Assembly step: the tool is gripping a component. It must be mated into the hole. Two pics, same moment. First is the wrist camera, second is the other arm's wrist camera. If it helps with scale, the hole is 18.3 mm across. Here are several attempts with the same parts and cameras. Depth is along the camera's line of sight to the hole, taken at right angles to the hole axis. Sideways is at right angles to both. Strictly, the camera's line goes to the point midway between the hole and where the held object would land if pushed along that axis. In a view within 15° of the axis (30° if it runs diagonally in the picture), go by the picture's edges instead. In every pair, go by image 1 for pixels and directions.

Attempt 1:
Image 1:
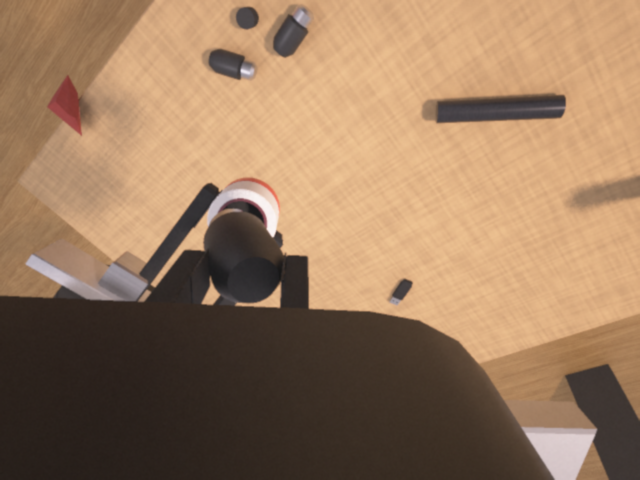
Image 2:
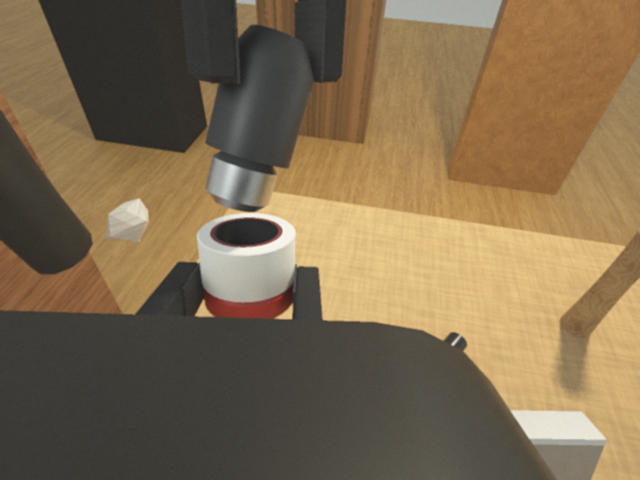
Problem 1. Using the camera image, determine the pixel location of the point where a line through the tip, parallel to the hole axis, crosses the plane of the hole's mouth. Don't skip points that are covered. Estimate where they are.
x=234, y=221
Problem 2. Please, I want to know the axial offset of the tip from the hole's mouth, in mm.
8.6 mm

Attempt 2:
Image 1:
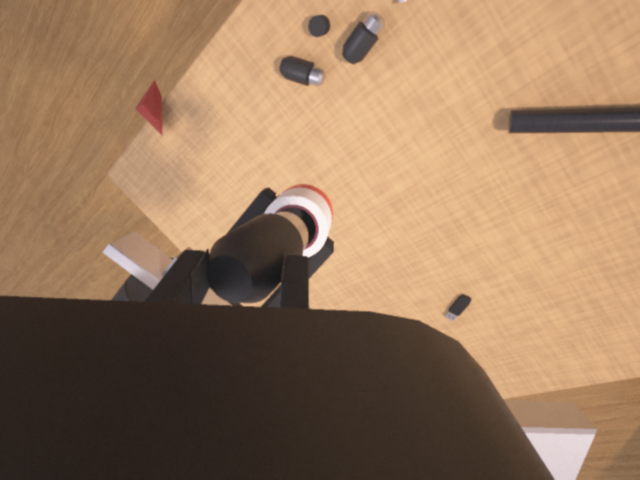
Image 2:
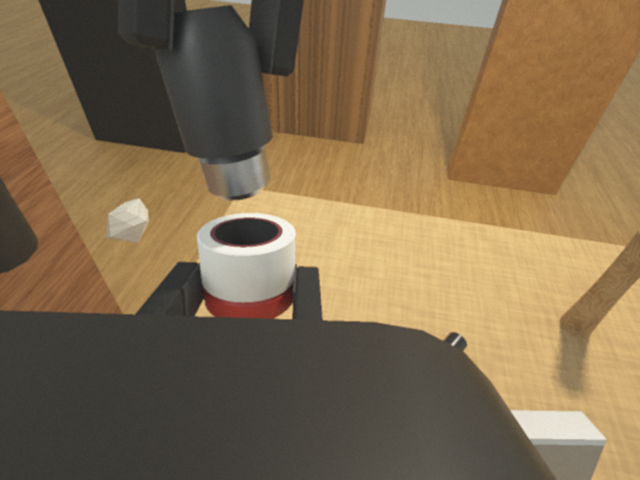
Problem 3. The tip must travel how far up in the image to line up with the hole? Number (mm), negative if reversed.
-2.5
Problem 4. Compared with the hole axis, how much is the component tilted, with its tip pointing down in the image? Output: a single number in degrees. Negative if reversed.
1
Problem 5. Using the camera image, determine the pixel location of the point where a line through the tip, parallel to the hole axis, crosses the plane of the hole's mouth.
x=295, y=222
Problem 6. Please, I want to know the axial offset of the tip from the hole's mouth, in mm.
11.6 mm

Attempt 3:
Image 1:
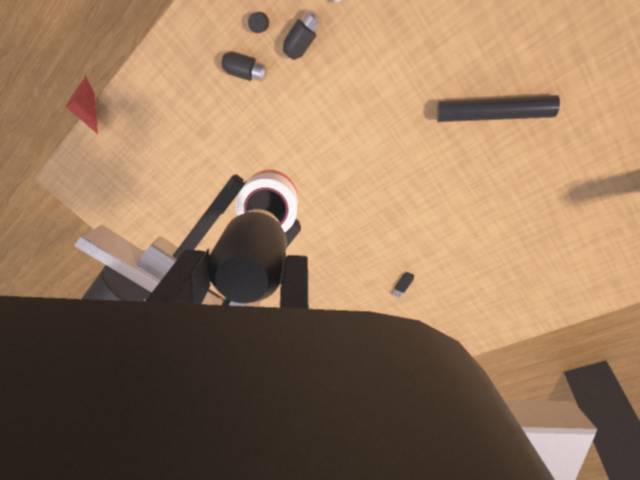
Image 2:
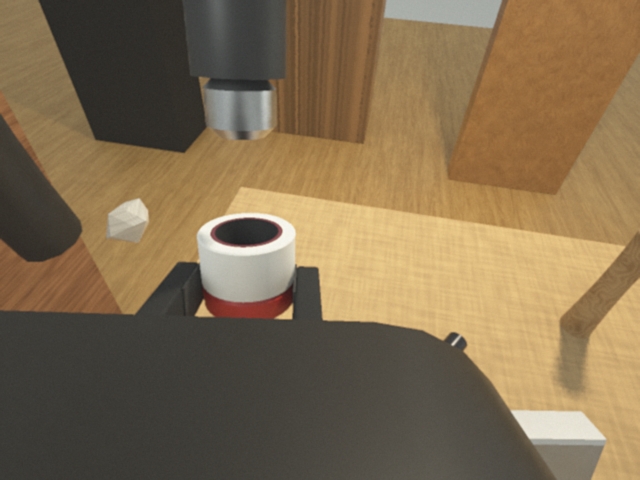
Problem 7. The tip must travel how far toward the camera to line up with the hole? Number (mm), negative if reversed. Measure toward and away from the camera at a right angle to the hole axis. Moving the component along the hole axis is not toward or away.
0.0
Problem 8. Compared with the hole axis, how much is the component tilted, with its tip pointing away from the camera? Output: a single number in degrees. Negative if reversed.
0
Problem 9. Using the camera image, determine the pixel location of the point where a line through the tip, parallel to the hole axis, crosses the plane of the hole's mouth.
x=266, y=209
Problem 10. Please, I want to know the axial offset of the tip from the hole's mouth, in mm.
27.3 mm

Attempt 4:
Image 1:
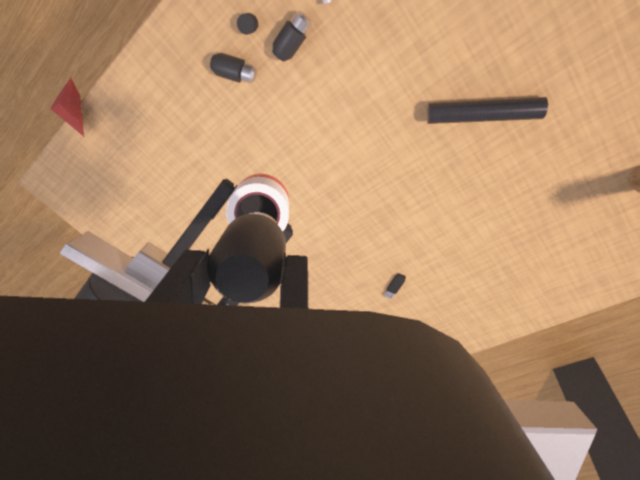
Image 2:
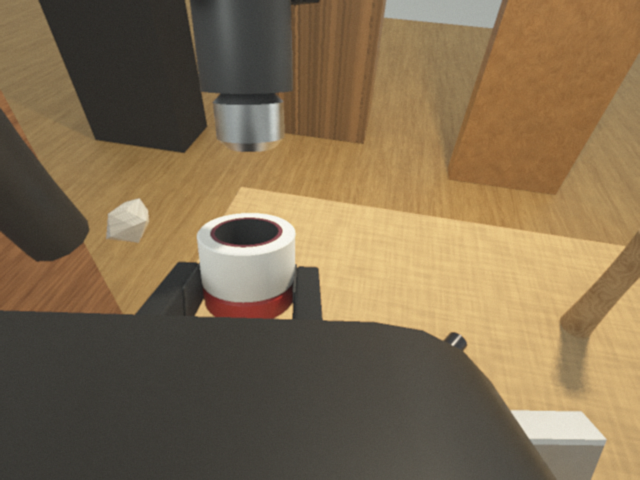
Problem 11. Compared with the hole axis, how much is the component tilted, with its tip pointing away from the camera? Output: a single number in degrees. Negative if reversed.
2
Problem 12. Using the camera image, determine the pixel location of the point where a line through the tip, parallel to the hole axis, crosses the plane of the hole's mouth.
x=263, y=214
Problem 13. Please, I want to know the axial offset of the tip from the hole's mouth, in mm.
24.0 mm
